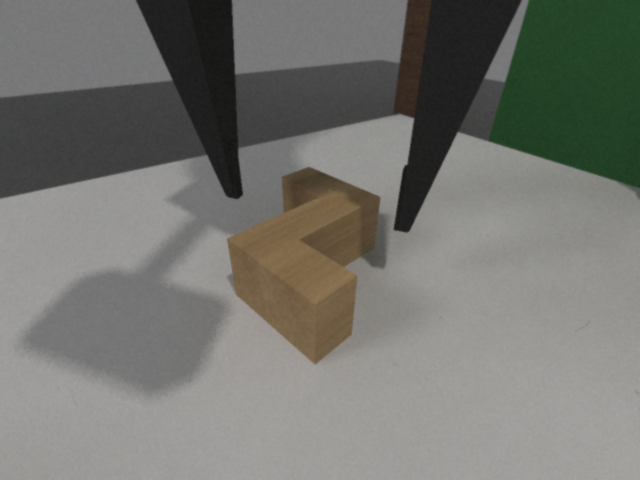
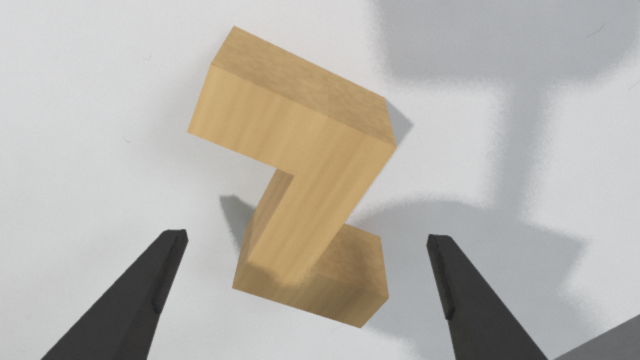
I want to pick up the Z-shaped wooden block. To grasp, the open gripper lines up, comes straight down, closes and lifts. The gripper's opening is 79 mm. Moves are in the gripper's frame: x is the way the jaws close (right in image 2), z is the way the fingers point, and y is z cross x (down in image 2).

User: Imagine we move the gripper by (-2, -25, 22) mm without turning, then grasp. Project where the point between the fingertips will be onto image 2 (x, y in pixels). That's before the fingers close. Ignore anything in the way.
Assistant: (303, 136)

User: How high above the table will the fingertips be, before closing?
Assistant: 9 mm

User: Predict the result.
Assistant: It's held firmly, and lifts cleanly.

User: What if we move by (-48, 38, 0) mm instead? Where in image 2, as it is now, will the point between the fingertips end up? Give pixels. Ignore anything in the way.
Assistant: (183, 305)
